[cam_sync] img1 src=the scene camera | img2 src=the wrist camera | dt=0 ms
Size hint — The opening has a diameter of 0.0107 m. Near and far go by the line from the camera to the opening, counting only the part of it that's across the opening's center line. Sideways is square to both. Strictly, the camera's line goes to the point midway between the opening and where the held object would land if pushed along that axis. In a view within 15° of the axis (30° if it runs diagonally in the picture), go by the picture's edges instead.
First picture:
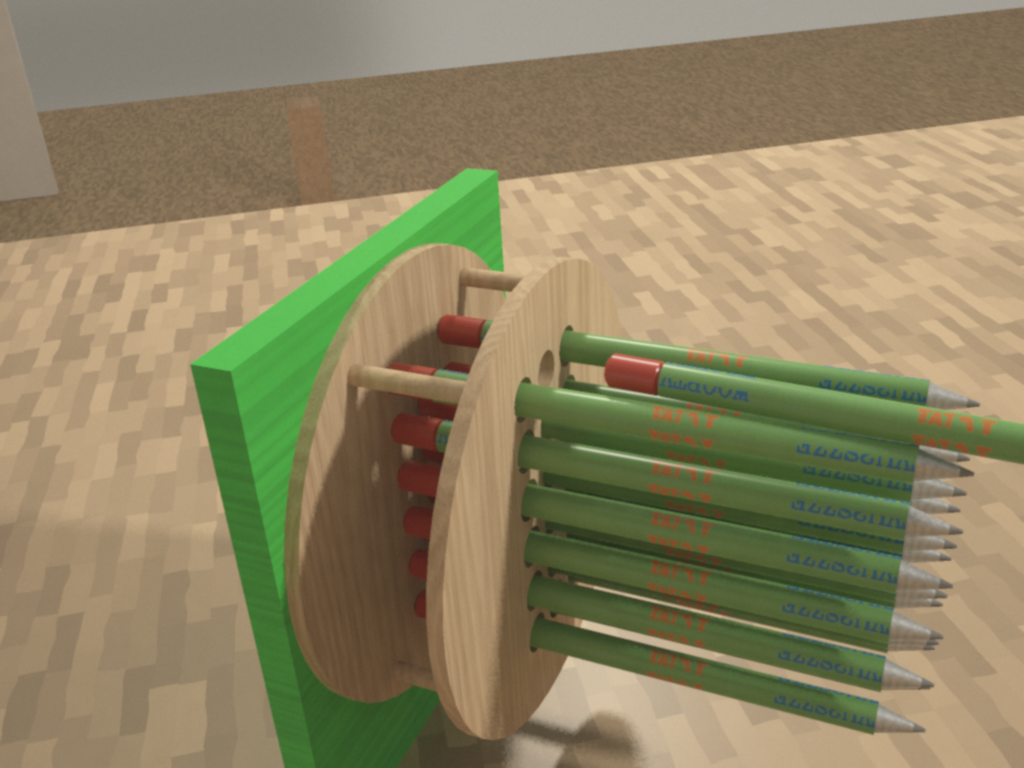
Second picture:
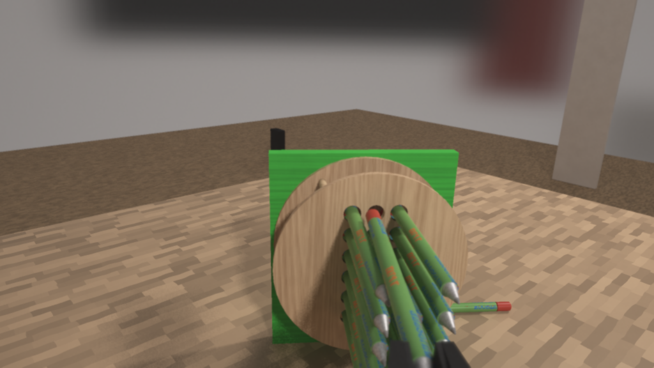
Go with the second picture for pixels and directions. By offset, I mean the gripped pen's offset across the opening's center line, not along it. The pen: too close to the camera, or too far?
Too close
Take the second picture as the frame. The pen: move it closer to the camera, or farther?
Farther
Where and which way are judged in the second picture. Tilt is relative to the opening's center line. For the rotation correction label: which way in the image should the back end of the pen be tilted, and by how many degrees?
Right, 3.3°
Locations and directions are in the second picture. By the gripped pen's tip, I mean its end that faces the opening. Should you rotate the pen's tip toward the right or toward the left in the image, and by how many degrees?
Toward the left, 3.3°
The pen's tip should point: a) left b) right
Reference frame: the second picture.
a
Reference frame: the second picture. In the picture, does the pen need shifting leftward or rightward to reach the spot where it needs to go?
It needs shifting rightward.
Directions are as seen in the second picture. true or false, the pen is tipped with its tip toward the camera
false
